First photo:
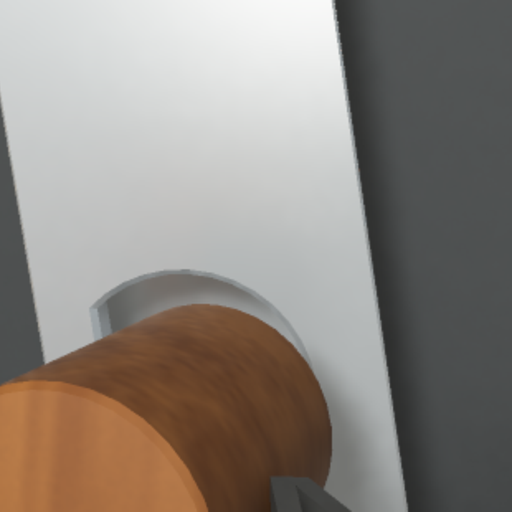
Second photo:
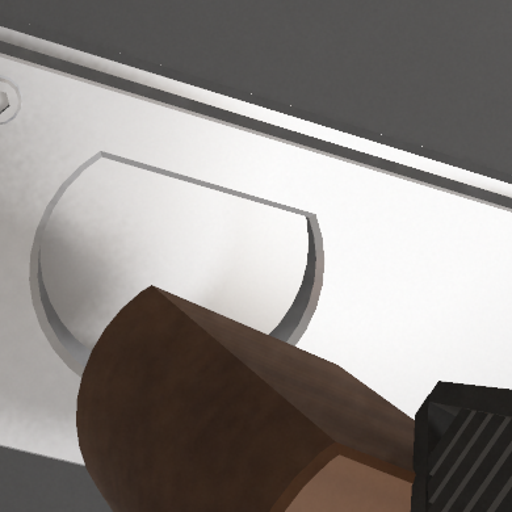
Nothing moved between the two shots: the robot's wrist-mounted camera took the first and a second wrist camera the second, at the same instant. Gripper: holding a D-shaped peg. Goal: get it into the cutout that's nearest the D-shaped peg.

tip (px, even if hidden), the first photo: (209, 429)
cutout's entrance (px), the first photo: (186, 395)
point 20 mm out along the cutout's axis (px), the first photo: (169, 458)
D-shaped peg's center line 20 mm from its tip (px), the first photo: (159, 470)
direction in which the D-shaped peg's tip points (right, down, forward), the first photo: [0.34, 0.07, 0.94]
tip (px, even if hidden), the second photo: (211, 396)
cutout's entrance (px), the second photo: (179, 270)
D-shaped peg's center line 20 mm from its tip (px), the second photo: (275, 459)
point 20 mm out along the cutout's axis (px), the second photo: (190, 330)
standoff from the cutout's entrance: 22.3 mm
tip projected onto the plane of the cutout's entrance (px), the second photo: (197, 322)
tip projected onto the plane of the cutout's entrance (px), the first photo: (223, 362)
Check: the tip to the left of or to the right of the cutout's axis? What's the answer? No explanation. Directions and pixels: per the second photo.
right
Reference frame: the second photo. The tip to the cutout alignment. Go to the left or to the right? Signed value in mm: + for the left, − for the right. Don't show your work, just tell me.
1.0
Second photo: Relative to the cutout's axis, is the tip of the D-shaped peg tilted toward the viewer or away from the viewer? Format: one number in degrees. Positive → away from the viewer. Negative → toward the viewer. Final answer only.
3
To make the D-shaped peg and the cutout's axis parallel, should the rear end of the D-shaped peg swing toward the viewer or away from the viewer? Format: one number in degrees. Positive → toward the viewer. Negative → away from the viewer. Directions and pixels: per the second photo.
-3
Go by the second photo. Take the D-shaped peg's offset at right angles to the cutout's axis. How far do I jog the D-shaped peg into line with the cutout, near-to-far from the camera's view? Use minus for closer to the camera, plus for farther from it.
-7.5 mm
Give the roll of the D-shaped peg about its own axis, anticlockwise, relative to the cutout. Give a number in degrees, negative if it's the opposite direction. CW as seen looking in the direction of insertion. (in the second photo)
-10
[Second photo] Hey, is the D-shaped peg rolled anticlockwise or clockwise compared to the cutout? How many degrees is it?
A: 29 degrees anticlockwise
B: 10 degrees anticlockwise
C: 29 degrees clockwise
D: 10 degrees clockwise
D
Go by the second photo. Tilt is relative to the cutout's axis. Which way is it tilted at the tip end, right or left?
left
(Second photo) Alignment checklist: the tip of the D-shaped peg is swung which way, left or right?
left
